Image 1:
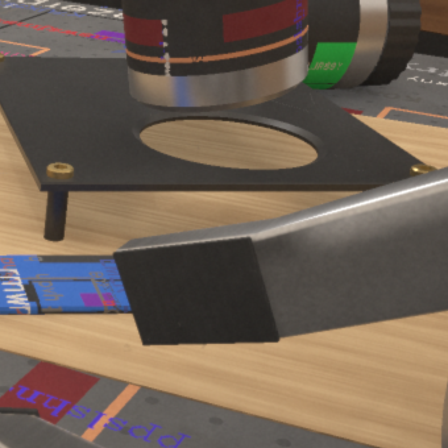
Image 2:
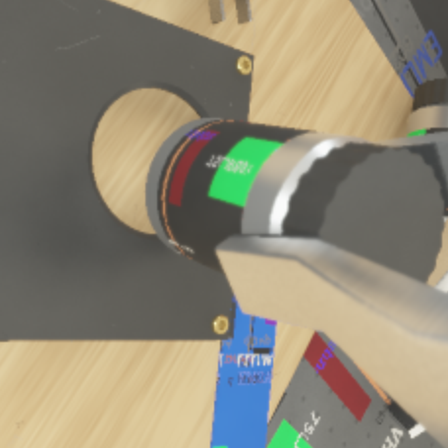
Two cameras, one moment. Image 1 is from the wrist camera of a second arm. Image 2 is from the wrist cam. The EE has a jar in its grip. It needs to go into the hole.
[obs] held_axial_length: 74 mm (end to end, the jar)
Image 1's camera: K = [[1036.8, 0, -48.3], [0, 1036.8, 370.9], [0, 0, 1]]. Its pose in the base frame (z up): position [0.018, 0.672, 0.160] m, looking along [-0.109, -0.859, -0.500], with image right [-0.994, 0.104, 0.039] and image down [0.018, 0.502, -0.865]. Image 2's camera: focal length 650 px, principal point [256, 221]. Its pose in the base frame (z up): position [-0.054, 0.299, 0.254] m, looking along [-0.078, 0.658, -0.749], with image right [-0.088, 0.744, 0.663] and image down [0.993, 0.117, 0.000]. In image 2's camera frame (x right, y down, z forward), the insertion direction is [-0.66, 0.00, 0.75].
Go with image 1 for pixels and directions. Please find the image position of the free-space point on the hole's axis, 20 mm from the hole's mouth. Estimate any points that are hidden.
[241, 61]

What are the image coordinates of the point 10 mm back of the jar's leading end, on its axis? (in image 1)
[215, 48]

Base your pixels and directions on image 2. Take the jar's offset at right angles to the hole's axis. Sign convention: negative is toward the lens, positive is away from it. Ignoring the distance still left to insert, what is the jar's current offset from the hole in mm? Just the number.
5.2

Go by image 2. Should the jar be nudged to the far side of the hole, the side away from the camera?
No

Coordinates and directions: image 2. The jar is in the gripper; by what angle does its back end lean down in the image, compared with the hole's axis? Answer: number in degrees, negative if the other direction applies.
11

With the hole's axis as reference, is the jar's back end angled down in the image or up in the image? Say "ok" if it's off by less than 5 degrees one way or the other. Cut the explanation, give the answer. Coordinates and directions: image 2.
Down

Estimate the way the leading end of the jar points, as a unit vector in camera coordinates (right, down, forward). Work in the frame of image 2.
[-0.60, -0.20, 0.78]

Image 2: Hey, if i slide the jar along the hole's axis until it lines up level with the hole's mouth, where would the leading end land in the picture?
[177, 189]

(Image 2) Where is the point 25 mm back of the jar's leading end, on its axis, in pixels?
[253, 202]

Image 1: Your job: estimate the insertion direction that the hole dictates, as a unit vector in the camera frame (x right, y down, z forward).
[-0.04, 0.86, 0.50]

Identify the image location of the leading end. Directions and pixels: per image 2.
[205, 187]

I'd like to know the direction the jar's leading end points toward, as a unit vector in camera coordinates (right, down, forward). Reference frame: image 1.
[0.17, 0.86, 0.48]

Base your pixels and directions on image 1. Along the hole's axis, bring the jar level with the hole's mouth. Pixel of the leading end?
[207, 146]

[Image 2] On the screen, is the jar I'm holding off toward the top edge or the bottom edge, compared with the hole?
bottom

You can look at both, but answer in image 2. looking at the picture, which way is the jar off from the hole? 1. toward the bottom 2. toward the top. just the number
1

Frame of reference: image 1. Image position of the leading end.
[217, 88]

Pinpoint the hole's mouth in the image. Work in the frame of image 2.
[160, 161]

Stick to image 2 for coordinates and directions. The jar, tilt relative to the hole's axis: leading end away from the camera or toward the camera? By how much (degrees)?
Away, 5 degrees

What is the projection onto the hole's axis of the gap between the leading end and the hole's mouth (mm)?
15.0 mm

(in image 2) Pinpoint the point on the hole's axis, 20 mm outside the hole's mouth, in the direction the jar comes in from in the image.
[198, 156]

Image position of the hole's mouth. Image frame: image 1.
[228, 137]
